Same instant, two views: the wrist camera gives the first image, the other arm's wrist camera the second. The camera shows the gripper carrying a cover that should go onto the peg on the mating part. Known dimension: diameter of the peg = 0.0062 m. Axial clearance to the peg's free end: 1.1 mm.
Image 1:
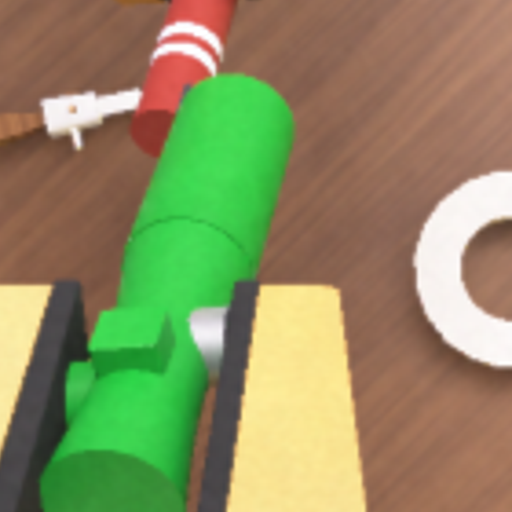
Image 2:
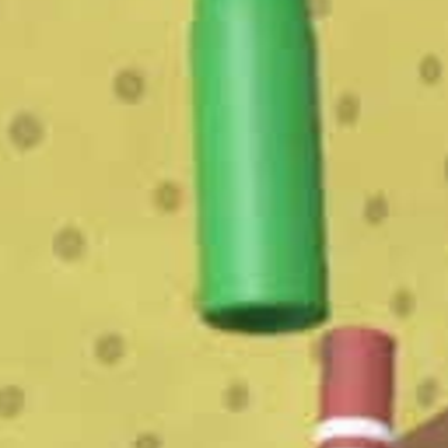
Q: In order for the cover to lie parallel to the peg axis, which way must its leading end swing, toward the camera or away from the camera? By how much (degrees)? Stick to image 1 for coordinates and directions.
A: Toward, 12°
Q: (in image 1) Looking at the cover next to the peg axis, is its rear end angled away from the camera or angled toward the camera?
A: Toward
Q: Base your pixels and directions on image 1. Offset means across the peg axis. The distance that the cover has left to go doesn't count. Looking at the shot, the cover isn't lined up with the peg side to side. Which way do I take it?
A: Left
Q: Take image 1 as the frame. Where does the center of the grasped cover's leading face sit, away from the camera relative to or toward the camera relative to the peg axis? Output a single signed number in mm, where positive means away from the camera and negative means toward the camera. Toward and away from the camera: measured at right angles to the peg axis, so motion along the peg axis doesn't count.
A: -5
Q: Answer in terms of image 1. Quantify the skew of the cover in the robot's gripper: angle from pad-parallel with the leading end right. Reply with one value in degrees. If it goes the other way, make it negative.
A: 4
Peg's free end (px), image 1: (163, 134)
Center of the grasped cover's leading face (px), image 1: (236, 125)
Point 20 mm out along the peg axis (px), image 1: (115, 289)
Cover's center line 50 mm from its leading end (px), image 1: (121, 474)
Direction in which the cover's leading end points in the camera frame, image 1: [0.05, -0.57, 0.82]
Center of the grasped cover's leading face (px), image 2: (265, 320)
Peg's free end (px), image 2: (359, 341)
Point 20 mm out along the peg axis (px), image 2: (368, 132)
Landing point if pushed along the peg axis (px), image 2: (264, 332)
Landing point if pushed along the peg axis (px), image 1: (239, 117)
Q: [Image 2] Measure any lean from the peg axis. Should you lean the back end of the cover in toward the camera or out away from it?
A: away
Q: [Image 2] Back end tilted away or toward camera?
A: toward
